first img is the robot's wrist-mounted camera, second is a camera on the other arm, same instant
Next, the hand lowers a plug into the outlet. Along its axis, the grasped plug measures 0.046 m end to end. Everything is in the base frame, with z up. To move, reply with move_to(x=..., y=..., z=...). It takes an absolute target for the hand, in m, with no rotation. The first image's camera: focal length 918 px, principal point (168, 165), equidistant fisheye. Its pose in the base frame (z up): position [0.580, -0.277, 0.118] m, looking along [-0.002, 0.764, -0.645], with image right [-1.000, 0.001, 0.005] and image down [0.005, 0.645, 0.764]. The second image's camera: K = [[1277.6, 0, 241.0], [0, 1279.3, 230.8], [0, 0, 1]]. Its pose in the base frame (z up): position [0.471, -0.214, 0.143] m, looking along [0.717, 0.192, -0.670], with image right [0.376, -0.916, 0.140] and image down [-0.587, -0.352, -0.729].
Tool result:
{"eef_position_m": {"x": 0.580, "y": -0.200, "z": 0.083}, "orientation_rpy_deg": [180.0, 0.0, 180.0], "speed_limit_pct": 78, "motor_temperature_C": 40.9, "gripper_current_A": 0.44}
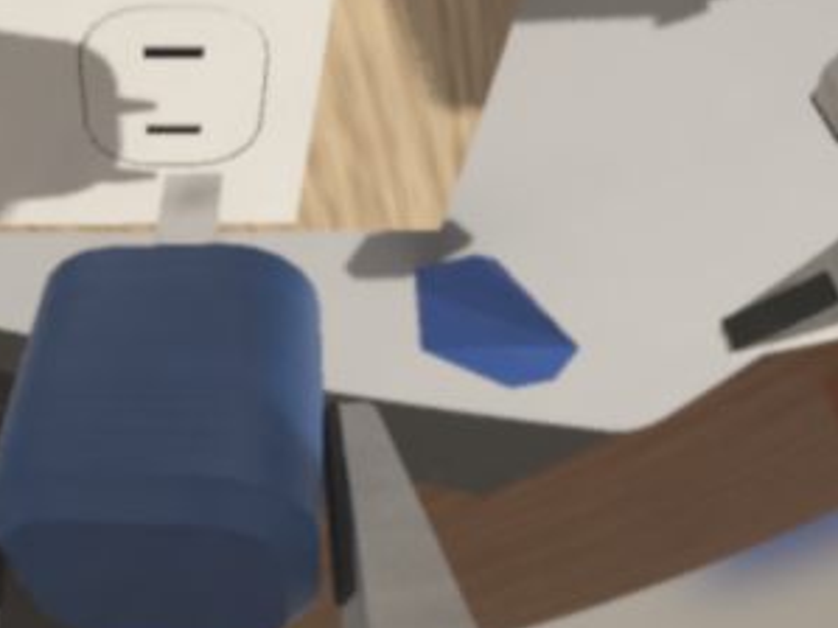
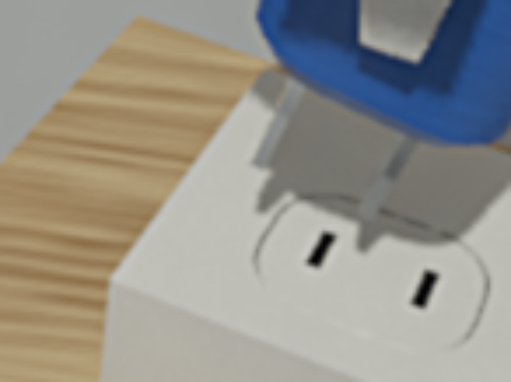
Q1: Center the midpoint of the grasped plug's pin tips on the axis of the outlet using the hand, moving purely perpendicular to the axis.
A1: move_to(x=0.583, y=-0.208, z=0.083)
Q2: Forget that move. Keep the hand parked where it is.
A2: move_to(x=0.580, y=-0.200, z=0.083)
